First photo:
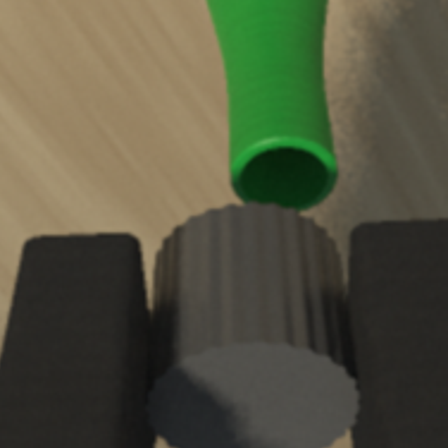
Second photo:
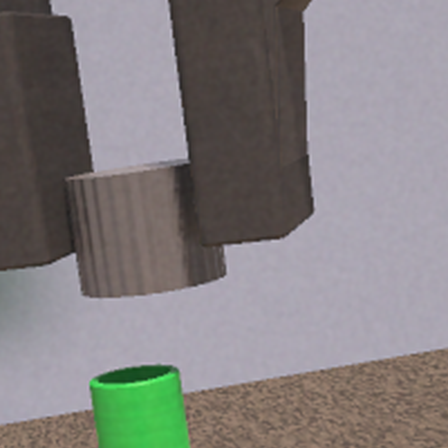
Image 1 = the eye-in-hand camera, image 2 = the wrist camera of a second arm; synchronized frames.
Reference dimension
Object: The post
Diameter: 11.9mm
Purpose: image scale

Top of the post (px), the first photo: (284, 178)
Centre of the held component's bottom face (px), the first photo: (247, 268)
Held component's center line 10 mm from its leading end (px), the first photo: (251, 360)
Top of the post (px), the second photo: (133, 374)
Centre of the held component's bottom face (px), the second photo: (153, 283)
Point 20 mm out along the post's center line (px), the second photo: (111, 221)
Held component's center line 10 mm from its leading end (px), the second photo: (143, 204)
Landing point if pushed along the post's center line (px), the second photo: (166, 372)
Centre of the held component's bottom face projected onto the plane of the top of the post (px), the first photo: (243, 179)
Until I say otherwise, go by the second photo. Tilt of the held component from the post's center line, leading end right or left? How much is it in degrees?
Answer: 0°
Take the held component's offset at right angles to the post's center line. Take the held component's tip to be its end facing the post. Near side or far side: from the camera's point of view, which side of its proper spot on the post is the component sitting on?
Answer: Near side
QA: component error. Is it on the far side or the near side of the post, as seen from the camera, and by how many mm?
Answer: Near side, 1.4 mm
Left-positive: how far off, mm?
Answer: -4.2 mm
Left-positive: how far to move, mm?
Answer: 4.2 mm
